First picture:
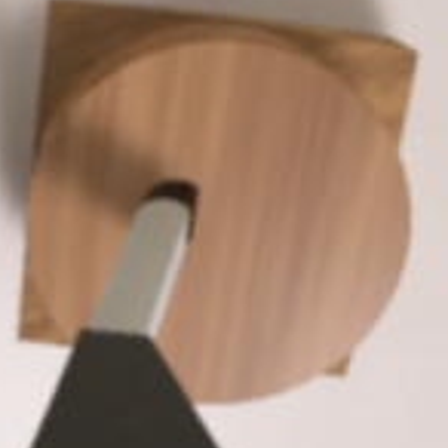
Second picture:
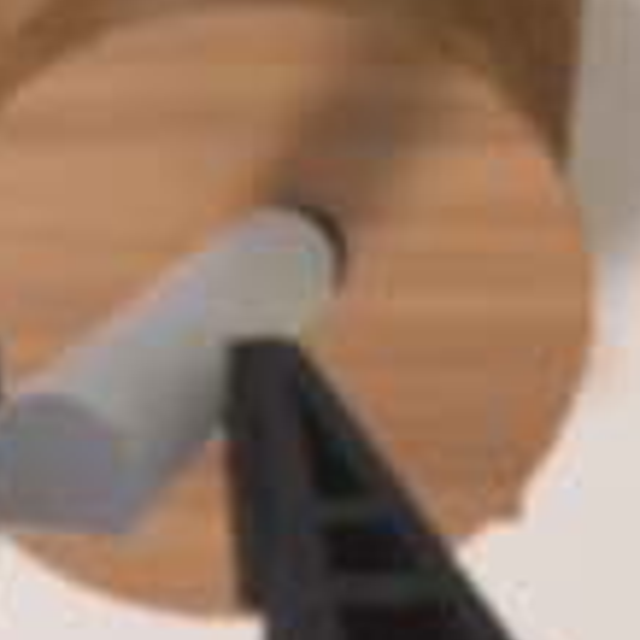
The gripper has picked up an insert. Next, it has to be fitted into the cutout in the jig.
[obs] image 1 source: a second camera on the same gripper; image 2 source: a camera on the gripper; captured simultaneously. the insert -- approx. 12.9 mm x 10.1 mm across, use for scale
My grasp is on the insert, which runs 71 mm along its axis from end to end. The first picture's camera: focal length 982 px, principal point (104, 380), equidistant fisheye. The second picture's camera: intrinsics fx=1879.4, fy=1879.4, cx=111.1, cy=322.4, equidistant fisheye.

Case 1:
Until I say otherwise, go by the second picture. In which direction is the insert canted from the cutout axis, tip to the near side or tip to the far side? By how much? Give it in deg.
16 deg to the far side
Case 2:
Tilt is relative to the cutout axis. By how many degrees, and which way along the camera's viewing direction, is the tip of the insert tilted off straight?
16° away from the camera
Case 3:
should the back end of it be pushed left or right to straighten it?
right
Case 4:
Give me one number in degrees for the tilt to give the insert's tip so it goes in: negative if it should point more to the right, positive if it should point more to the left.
+15°
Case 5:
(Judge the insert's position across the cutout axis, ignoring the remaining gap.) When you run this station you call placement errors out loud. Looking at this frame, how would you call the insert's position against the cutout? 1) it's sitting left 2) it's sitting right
1
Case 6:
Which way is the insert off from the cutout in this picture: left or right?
left
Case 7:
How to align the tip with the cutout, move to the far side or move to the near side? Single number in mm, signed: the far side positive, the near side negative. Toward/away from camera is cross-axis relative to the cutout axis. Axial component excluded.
1.9
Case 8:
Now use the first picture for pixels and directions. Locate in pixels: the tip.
(167, 227)
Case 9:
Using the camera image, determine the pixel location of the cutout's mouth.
(175, 211)
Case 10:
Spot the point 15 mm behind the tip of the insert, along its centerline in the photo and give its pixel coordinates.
(150, 275)
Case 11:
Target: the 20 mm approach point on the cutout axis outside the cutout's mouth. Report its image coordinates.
(182, 247)
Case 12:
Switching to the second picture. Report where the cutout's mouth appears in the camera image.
(287, 260)
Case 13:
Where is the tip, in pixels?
(275, 267)
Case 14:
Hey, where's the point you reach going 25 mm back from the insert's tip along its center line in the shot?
(216, 324)
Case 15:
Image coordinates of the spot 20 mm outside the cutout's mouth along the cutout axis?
(304, 348)
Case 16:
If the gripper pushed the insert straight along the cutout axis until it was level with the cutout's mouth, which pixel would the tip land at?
(271, 247)
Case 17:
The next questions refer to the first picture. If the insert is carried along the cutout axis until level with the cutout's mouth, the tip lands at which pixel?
(166, 219)
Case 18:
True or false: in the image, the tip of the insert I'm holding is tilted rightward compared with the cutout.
True
